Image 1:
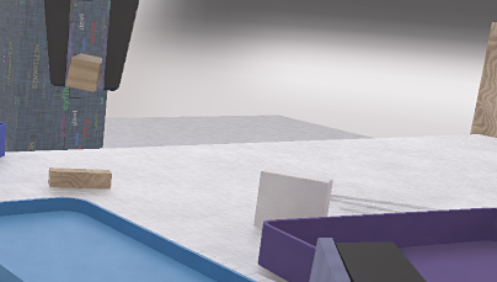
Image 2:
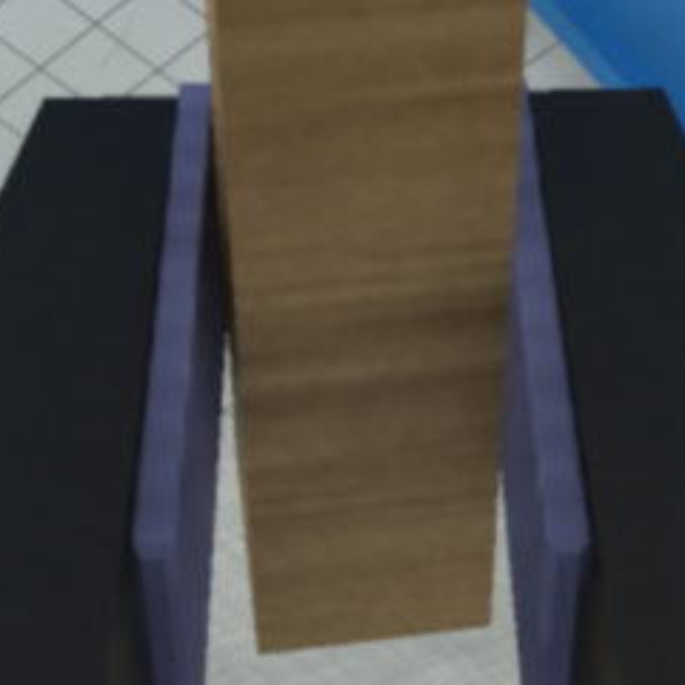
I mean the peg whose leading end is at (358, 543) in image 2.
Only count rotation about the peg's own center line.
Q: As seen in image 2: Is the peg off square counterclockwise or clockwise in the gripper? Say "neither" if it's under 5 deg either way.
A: counterclockwise
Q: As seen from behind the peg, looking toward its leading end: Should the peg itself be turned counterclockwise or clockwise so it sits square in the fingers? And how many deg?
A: clockwise, 7 deg
